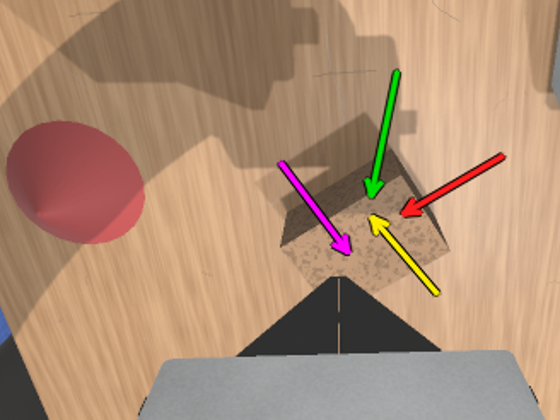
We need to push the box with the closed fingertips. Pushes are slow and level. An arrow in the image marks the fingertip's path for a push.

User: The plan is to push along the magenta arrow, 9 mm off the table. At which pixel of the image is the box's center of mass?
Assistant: [363, 230]

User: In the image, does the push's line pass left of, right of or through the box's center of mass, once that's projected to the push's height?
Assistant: Left of it

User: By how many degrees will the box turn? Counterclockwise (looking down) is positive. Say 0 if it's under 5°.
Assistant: 36
